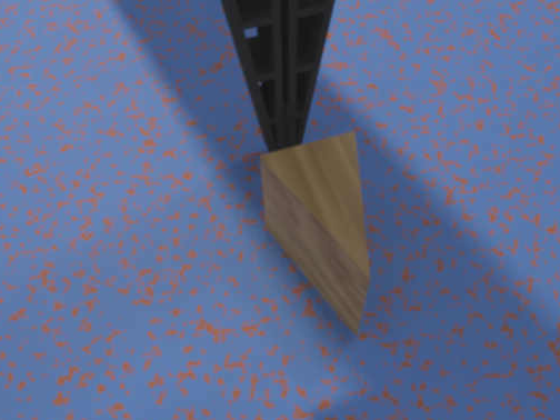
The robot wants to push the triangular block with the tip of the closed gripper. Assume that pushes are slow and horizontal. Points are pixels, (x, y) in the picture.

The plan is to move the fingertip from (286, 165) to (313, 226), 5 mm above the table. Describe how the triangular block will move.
It slides along with almost no turn.
